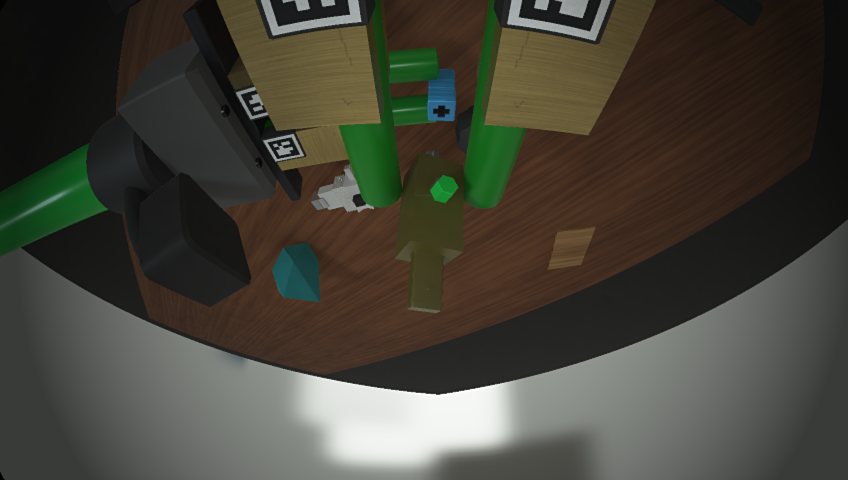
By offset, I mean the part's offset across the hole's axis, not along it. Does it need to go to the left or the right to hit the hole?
right
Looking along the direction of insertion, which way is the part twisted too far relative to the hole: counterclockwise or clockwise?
clockwise
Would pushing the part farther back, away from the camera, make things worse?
No
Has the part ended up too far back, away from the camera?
No
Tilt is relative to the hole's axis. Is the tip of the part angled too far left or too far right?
Too far right
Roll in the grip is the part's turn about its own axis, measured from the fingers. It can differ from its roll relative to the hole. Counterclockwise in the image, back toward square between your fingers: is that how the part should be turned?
Yes
